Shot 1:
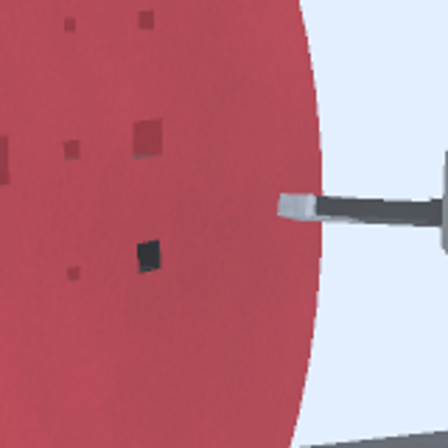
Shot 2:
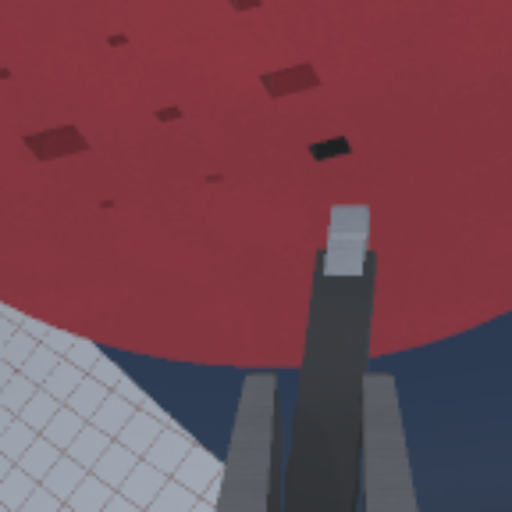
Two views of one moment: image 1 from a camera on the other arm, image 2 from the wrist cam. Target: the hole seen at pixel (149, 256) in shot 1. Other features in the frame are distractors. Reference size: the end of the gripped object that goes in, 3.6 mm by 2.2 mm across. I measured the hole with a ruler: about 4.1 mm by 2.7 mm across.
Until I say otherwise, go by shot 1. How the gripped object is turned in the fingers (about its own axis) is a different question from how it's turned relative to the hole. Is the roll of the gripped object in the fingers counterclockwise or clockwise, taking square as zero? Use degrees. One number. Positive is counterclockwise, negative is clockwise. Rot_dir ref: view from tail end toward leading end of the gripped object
6

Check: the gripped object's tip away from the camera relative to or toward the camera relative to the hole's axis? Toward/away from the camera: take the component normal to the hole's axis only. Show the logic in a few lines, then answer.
Shot 1: leading end at (288, 207), hole at (149, 256)
Shot 2: leading end at (351, 212), hole at (330, 148)
Let g be the gap along the axis, d the offset away from shot 1's camera, and s the offset downward in shot 1
s ≈ -5.6 mm
In shot 1 it looks 13.3 mm out along the axis: 0.87 g + 0.49 d + 0.01 s = 13.3
In shot 2 it looks 1.9 mm across the axis (right is positive): 0.98 d + 0.2 s = 1.9
Solving: g = 13.6 mm, d = 3.1 mm
Answer: away

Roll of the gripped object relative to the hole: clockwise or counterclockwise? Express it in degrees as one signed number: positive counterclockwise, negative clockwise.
-14

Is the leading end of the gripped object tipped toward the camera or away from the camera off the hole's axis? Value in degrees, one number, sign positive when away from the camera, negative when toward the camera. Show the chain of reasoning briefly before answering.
If it were straight, the gripped object would be seen about 63° from end-on
It's seen about 56° from end-on
Its tail end leans 63 - 56 = 7° toward the camera, so its leading end points away from the camera
Answer: 7

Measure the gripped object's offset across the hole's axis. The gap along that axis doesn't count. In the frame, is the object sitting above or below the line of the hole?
Above
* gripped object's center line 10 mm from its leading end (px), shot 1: (373, 211)
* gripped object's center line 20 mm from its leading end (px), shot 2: (332, 392)
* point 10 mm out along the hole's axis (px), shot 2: (332, 220)
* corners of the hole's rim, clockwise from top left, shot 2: (308, 146), (343, 137), (351, 151), (317, 160)
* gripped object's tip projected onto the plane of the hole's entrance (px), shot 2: (346, 111)
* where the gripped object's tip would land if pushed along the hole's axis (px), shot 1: (167, 201)

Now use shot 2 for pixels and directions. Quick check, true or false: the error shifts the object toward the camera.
True

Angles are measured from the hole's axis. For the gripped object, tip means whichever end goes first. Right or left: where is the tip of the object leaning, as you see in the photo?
right
